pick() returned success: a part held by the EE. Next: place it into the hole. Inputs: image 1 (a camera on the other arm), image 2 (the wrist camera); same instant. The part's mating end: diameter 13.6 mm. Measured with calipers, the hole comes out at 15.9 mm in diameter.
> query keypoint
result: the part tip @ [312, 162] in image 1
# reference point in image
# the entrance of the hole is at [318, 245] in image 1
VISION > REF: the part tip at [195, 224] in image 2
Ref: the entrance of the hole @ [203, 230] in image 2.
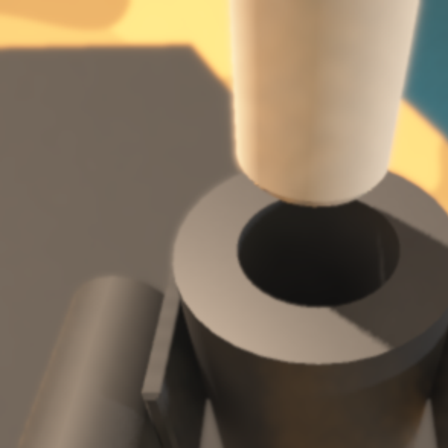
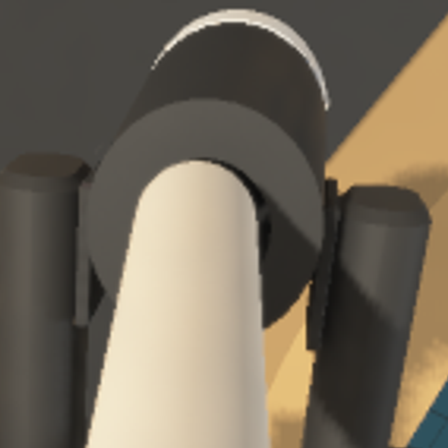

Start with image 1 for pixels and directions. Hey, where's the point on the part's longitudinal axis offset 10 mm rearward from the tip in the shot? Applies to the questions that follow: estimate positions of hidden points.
[320, 49]

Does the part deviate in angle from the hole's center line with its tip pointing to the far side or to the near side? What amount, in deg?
near side, 1 degree

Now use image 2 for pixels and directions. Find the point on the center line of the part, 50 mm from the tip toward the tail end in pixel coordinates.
[182, 400]

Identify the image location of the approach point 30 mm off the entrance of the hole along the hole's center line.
[178, 322]

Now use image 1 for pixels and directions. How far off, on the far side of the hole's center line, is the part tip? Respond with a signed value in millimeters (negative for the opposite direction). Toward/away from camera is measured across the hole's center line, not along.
+2.9

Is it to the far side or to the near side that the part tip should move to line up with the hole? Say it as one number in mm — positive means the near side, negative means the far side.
+2.9

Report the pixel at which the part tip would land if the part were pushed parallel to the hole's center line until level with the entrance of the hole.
[313, 225]

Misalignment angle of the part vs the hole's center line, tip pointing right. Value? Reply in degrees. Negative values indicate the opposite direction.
-4

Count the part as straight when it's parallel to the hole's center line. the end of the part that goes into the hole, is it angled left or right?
left

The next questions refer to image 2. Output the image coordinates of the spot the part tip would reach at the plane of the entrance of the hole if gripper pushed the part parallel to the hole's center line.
[201, 204]

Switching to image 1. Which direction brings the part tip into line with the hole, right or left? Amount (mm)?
right, 0.5 mm

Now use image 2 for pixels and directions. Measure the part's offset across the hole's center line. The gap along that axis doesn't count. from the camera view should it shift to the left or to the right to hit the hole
to the right

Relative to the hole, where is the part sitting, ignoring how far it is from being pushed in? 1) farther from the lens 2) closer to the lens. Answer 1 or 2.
2
